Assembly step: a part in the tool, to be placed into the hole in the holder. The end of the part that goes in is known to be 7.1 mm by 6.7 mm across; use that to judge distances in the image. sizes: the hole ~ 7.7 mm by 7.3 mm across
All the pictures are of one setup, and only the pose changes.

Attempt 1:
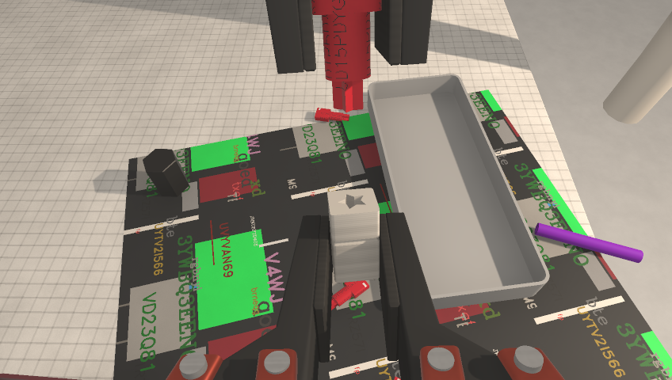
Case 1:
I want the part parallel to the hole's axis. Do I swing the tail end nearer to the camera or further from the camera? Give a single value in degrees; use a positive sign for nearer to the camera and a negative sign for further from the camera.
0.0
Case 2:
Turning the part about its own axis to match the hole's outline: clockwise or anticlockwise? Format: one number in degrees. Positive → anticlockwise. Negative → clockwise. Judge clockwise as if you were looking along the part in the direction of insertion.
0.0
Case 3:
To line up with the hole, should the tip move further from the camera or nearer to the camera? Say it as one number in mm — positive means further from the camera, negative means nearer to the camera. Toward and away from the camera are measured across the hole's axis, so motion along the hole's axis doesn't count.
0.0
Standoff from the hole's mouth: 25.7 mm

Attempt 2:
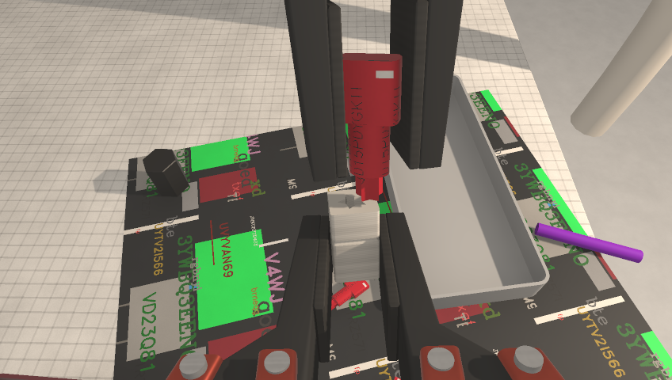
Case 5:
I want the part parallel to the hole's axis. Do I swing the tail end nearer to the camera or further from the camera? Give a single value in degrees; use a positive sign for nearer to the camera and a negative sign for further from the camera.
0.0
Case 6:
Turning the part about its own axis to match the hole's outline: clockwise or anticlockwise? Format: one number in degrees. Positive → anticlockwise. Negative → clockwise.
23.9
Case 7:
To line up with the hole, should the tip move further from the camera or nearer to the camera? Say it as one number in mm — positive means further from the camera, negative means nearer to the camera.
0.6
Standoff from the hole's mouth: 1.9 mm

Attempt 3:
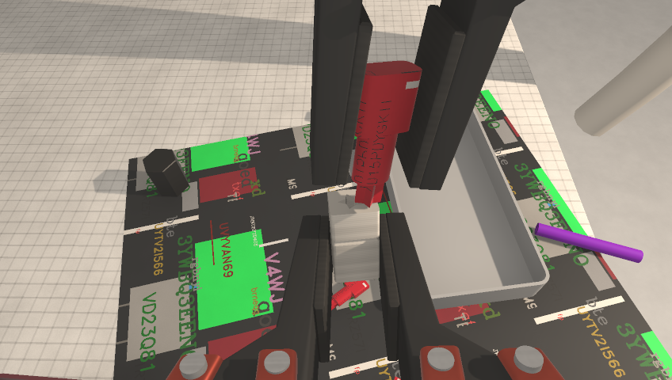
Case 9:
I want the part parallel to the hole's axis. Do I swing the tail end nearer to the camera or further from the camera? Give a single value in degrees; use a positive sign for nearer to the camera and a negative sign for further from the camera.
-5.7
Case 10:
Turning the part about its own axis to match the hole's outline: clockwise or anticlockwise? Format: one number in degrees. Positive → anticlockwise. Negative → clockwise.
-21.9
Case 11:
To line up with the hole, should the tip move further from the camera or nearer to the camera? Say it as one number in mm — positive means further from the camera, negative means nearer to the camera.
0.7
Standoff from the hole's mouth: 0.7 mm

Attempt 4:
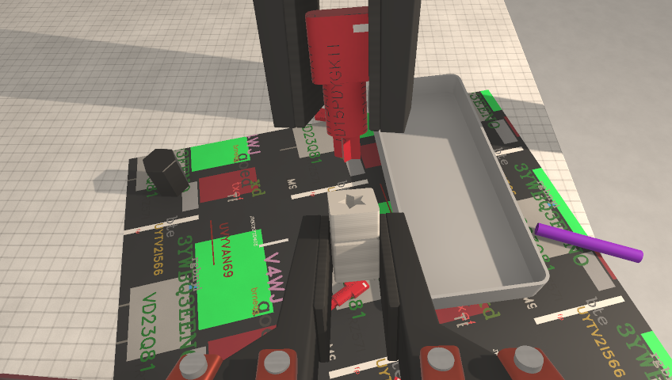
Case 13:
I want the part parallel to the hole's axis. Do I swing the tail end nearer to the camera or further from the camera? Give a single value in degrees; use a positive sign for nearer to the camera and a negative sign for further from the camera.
-5.0
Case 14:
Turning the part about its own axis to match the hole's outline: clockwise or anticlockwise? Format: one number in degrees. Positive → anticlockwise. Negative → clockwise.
5.6
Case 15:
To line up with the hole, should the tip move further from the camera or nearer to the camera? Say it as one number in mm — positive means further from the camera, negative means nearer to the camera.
-4.4
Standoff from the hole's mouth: 11.2 mm

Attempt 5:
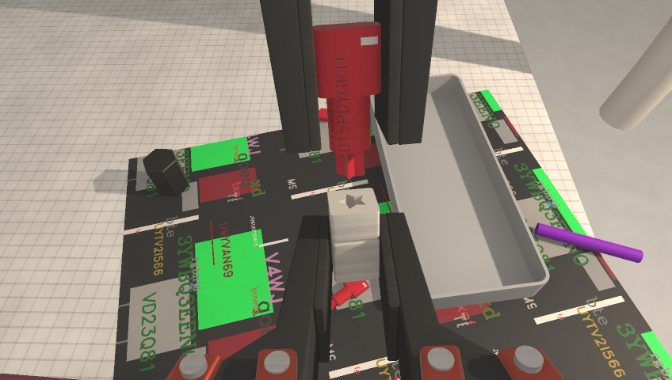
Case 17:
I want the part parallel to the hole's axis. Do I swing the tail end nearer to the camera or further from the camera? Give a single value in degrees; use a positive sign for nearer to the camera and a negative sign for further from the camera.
0.0
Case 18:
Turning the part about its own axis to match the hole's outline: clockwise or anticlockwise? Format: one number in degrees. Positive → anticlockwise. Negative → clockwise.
0.0
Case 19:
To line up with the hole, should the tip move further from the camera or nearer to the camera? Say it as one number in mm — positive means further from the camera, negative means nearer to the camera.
0.1
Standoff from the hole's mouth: 8.5 mm

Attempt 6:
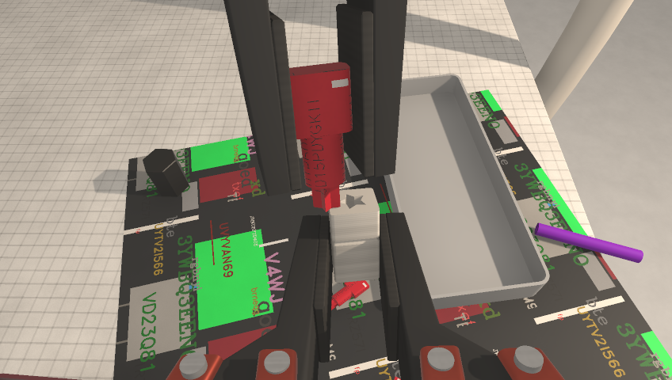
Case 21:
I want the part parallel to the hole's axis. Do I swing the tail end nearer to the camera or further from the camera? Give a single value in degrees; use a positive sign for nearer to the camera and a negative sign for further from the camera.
-0.8
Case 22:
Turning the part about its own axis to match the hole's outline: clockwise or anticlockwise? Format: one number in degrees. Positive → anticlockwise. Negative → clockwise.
-7.6
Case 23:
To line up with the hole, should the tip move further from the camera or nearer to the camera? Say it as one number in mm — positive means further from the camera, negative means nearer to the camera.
1.6
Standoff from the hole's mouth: 0.2 mm

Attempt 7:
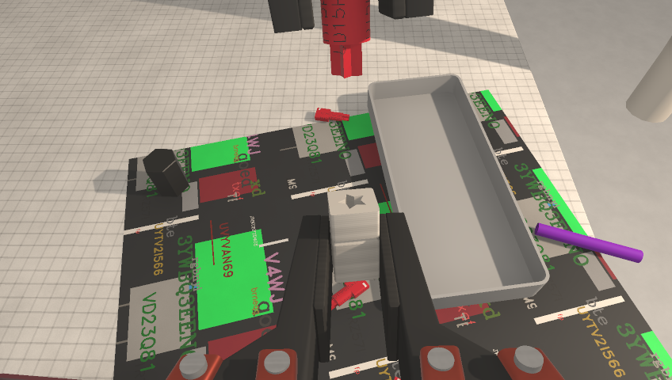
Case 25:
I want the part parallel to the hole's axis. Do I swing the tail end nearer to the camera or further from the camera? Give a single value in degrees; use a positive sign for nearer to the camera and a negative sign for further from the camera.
-2.1
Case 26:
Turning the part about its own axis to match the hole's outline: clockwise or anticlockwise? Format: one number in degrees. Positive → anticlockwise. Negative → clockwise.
1.2
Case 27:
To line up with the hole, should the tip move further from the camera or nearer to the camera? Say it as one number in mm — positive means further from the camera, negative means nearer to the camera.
0.0
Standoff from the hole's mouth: 33.7 mm

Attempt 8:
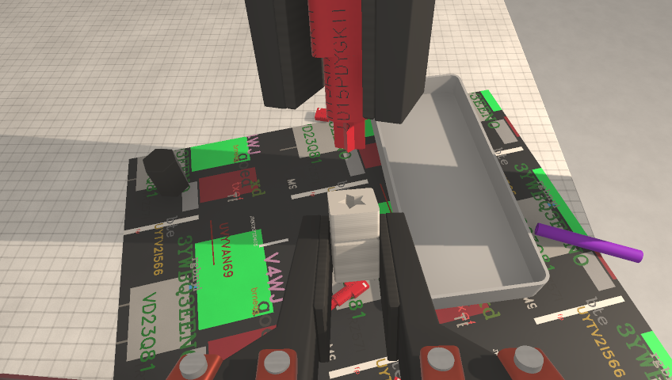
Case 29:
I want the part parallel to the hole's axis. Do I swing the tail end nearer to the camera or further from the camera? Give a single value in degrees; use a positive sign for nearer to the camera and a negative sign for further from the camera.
0.0
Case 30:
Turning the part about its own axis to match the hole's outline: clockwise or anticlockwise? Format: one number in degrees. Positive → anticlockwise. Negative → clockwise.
0.0
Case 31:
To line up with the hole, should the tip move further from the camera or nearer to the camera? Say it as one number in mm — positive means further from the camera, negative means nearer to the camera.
6.5
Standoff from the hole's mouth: 18.7 mm
